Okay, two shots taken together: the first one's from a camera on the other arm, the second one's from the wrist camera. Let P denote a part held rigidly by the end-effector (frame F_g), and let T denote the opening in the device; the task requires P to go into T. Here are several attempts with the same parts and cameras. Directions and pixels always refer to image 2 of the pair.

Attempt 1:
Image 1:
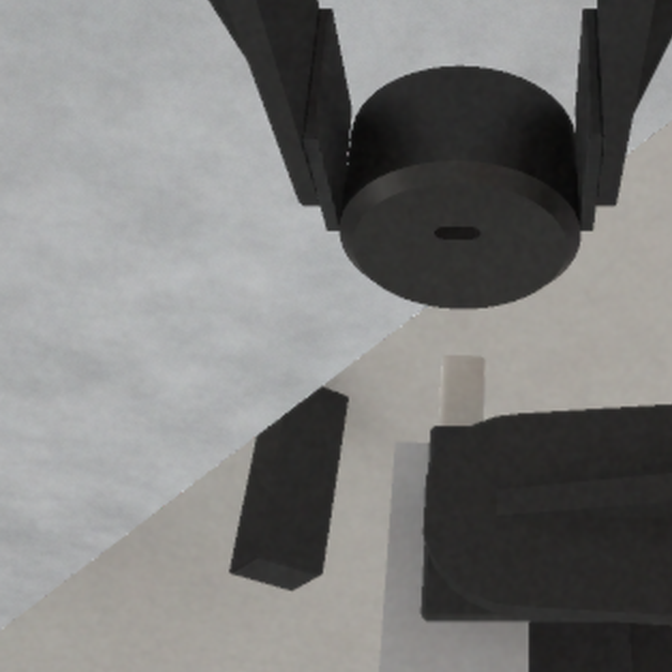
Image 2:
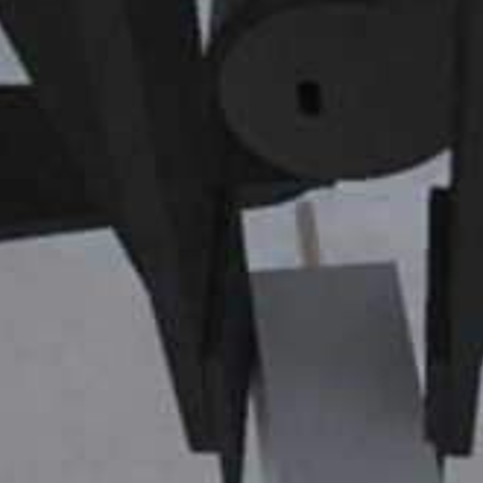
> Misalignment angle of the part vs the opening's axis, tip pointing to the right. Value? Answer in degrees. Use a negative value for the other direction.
-10

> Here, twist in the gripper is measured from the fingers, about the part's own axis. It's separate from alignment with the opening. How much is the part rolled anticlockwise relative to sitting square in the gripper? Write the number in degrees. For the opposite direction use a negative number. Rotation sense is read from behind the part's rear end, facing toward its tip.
-6

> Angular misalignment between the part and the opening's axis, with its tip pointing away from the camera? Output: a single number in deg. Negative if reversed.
0
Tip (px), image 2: (302, 216)
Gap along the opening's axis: 20.4 mm

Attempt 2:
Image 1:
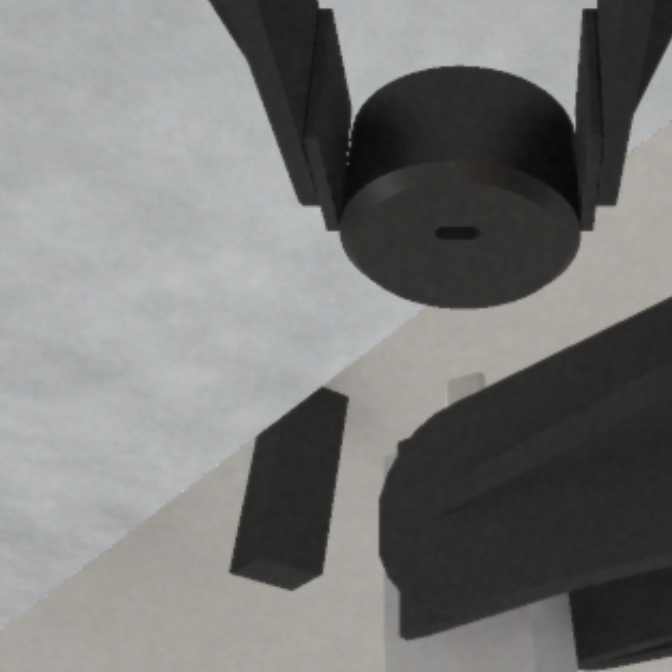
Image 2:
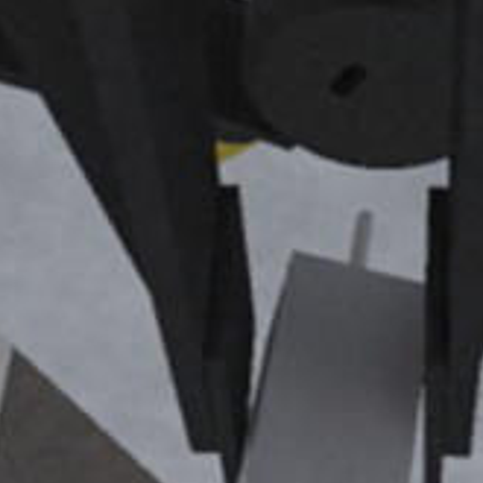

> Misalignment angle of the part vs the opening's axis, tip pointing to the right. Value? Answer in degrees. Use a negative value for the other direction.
4

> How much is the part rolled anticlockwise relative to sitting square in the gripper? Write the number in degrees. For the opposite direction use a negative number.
-14

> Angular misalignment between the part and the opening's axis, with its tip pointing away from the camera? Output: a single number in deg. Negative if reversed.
8
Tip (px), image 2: (362, 226)
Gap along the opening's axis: 22.3 mm

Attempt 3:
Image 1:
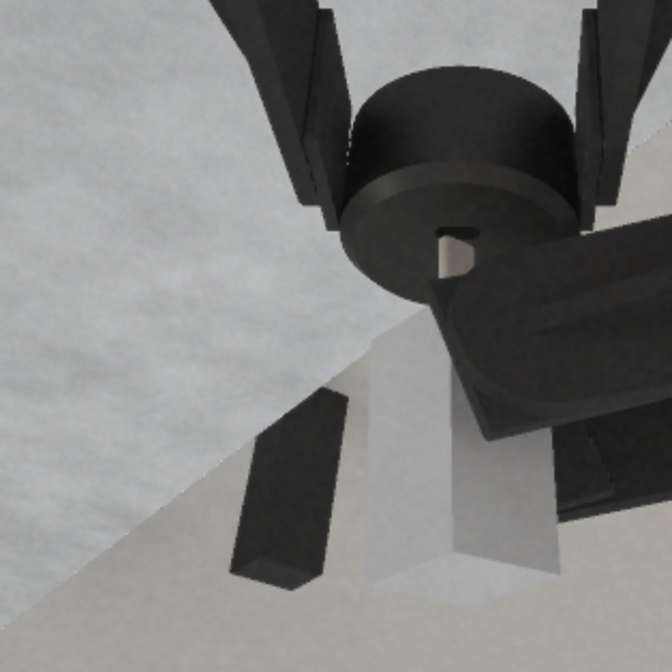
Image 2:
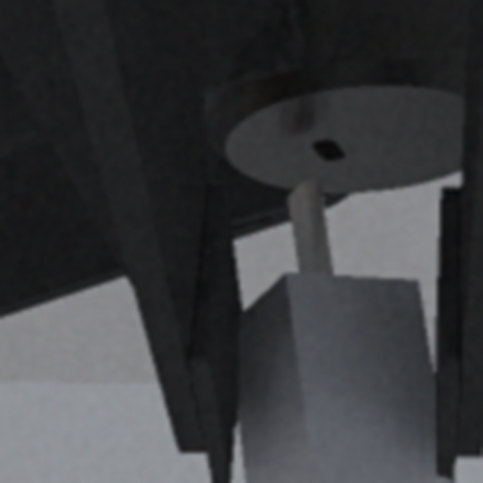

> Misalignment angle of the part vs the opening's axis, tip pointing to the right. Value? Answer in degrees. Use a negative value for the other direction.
-4

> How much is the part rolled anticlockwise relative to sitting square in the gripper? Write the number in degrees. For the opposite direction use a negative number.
-29

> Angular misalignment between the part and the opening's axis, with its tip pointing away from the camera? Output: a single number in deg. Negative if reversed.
4
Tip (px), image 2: (304, 189)
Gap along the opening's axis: 4.3 mm

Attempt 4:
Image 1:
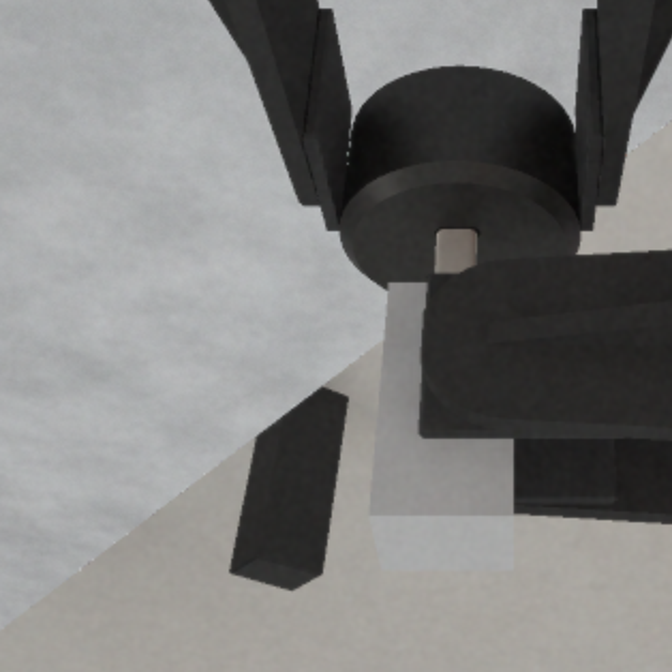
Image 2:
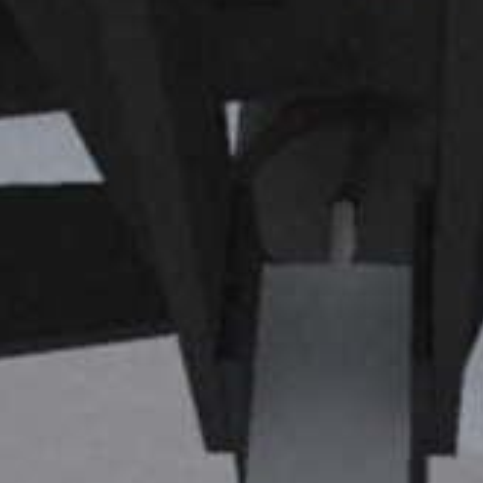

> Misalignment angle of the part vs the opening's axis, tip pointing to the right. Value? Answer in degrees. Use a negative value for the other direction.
0

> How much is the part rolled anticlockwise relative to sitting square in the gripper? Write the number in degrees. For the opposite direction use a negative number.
0

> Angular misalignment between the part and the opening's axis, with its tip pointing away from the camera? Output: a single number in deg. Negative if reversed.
0
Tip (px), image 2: (343, 215)
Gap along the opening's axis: 0.1 mm

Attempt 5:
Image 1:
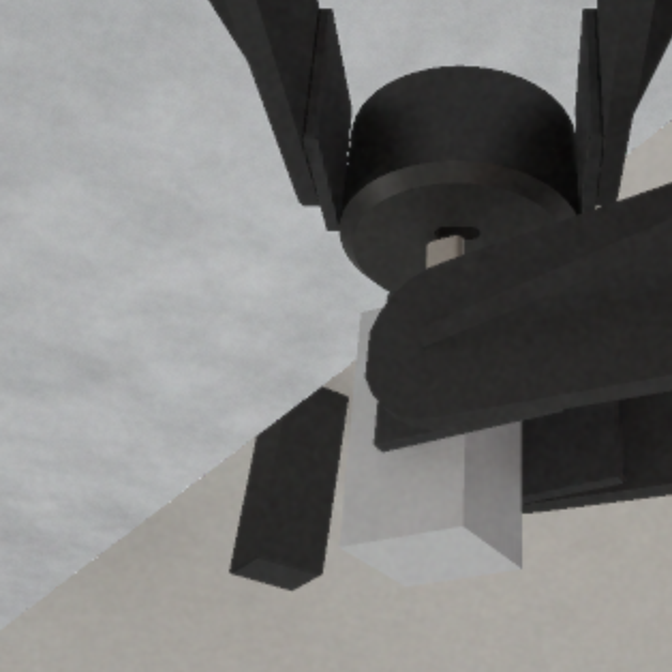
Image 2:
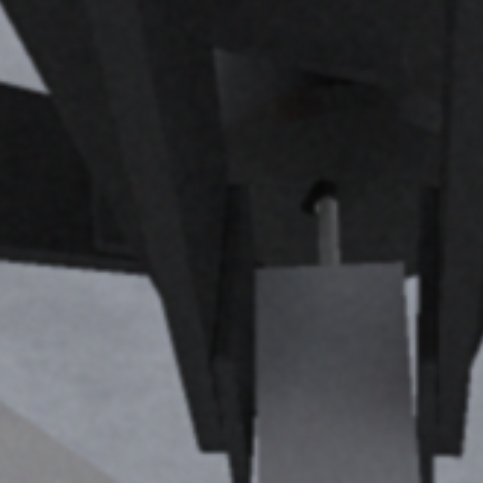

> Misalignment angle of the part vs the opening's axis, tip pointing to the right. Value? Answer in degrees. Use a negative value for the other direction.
-3

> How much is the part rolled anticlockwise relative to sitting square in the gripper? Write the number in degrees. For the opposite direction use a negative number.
0

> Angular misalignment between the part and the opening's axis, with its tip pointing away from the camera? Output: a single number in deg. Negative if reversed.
-1
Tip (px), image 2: (327, 212)
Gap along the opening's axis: 0.2 mm

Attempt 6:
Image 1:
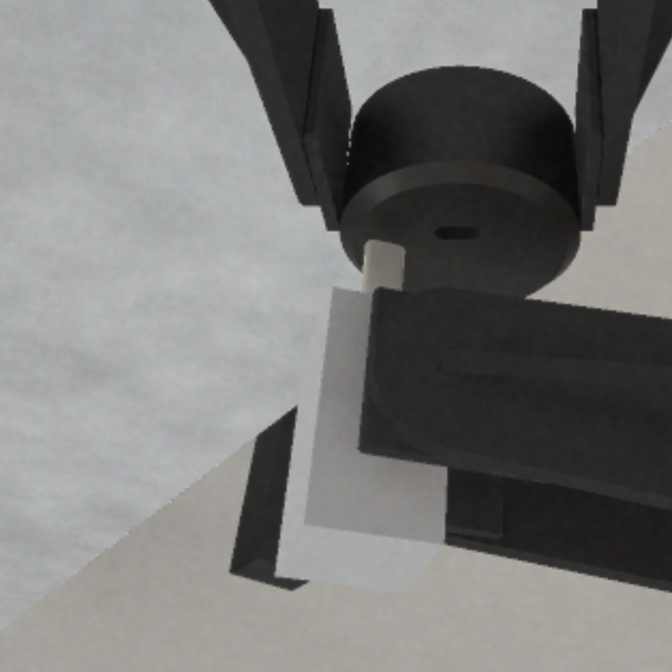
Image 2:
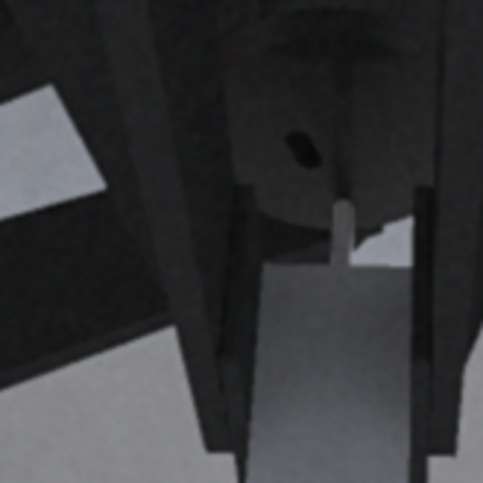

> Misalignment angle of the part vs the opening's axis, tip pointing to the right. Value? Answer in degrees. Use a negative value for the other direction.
0

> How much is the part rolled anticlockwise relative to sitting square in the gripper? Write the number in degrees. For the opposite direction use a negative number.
0

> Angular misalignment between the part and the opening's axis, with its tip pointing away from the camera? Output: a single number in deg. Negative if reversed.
0
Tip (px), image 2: (343, 215)
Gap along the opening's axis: 1.7 mm
